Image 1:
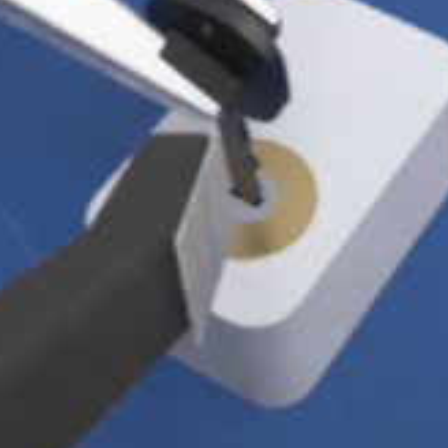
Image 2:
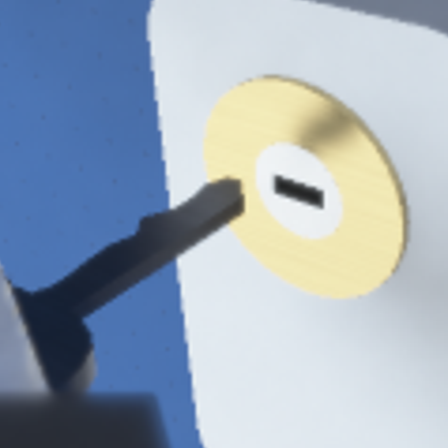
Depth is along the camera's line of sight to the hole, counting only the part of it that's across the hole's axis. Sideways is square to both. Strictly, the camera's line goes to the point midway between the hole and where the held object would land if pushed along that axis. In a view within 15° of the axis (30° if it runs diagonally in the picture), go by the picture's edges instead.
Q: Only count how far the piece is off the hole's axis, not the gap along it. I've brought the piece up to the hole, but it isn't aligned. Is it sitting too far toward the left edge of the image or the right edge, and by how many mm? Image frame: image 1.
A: The right edge, 1.1 mm
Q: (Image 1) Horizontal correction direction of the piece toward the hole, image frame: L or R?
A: L
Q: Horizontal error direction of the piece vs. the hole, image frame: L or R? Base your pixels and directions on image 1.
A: R
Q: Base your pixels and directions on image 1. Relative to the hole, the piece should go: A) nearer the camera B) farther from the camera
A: B
